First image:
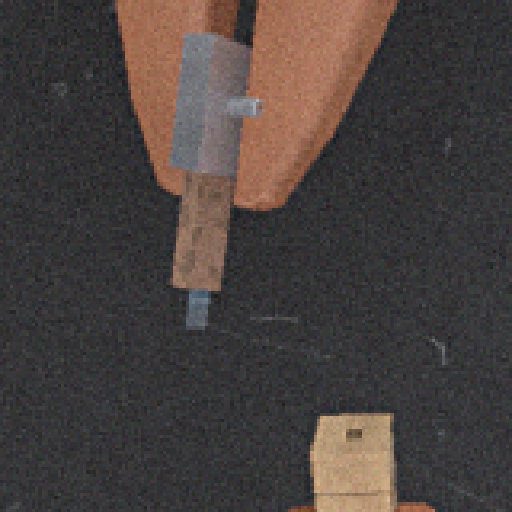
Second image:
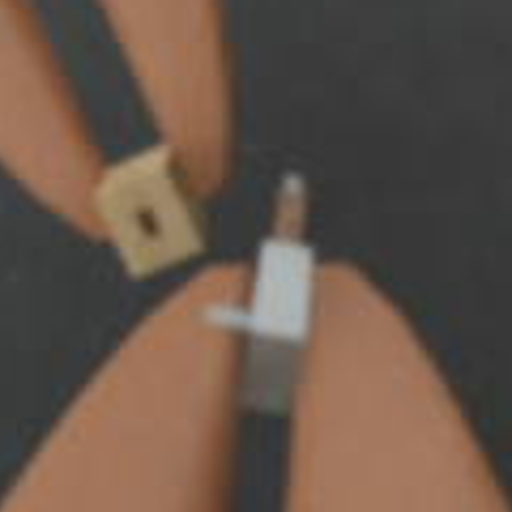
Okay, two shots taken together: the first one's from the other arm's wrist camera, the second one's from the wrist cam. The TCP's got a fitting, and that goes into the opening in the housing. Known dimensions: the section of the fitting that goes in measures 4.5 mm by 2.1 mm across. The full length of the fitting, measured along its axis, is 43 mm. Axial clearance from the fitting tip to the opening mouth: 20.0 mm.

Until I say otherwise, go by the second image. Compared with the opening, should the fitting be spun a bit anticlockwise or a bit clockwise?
anticlockwise

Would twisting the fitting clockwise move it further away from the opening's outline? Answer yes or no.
Yes

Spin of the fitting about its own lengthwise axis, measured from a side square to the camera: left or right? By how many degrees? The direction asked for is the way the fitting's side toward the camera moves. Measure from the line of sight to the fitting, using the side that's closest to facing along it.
Can't tell exactly from this view: probably between 16.0° left and 22.0° right. A closer look or another angle would help.

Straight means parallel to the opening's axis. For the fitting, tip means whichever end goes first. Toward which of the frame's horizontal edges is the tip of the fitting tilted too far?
Toward the top edge

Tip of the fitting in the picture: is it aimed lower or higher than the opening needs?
higher

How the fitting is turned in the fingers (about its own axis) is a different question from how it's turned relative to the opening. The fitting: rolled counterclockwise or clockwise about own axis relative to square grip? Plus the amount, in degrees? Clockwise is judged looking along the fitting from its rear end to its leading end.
Unclear from this view: probably between 35.0° clockwise and 3.0° counterclockwise. I'd look again from closer, or from another side.

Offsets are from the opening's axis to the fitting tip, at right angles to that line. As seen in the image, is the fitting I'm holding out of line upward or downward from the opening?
upward

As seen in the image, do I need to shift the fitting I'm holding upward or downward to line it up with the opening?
downward
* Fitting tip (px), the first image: (190, 326)
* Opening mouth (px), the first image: (352, 433)
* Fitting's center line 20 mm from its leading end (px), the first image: (207, 200)
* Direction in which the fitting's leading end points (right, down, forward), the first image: [-0.17, 0.96, 0.23]
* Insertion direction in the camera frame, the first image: [0.07, 0.89, 0.44]
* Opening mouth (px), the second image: (148, 224)
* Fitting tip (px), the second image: (291, 189)
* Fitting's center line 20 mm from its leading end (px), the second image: (282, 264)
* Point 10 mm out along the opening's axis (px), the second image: (144, 239)
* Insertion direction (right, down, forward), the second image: [-0.02, -0.24, 0.97]
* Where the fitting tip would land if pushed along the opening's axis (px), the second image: (285, 162)
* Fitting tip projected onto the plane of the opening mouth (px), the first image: (207, 437)
